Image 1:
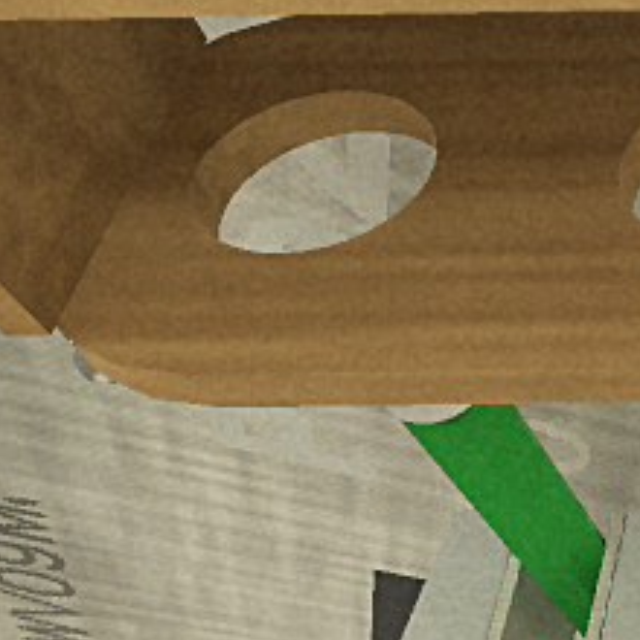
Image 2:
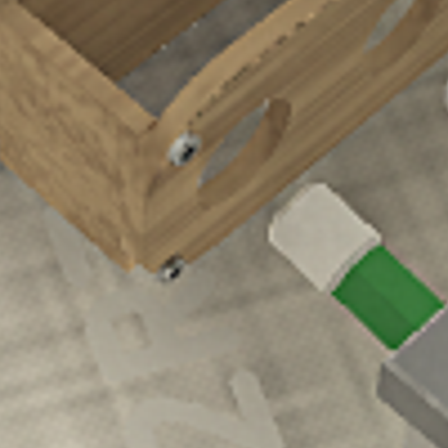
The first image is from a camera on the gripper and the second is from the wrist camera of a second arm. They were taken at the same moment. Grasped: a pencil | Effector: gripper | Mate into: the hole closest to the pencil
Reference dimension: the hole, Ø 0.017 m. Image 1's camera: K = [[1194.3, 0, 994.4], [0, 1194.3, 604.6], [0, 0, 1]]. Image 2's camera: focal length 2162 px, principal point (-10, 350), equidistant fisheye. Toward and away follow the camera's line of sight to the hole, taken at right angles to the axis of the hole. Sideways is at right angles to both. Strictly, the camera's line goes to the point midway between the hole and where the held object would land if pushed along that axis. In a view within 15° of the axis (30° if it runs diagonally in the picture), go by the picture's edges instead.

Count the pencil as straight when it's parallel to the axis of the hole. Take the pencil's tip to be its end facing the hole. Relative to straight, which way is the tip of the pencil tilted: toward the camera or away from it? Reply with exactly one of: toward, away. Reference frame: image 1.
toward

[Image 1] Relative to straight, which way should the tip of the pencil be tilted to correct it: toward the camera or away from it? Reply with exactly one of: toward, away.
away

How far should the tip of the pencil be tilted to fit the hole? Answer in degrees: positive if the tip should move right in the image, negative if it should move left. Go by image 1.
+4°

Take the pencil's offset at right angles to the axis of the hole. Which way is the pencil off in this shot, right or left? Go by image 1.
It's off to the left.

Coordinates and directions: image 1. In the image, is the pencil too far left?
Yes

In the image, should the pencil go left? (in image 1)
No
